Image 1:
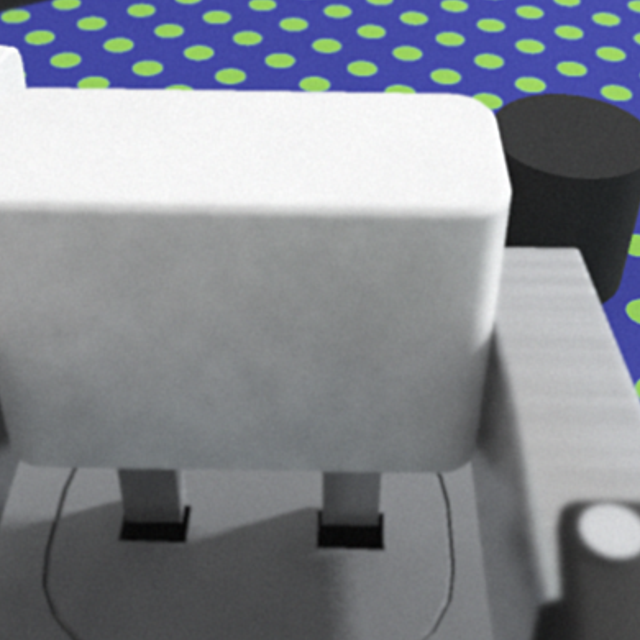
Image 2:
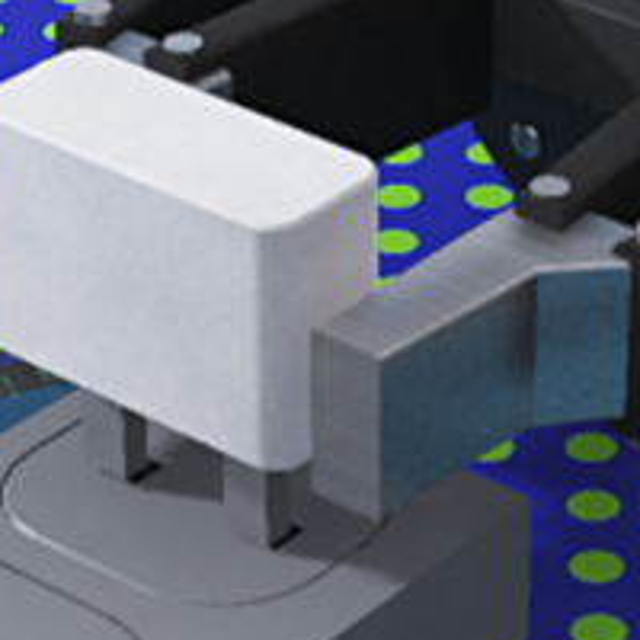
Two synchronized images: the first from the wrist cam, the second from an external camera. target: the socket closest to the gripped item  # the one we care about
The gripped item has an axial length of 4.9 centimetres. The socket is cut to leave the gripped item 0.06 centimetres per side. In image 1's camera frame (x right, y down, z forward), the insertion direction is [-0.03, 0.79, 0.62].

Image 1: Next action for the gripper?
Shift the gripped item 1.7 mm to the near side. Then slide it straight in.
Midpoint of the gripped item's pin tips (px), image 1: (253, 511)
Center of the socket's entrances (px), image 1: (253, 526)
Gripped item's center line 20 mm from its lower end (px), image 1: (246, 385)
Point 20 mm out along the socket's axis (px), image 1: (251, 401)
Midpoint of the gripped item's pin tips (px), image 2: (186, 499)
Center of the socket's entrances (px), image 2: (195, 495)
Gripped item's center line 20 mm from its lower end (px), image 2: (181, 355)
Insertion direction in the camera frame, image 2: [-0.02, 0.86, 0.51]
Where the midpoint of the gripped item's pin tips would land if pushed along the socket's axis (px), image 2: (186, 502)
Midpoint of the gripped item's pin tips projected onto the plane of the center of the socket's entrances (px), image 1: (253, 514)
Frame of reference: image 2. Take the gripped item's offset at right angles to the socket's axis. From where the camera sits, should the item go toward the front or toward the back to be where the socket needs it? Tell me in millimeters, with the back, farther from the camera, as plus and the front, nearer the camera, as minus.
+1.3 mm
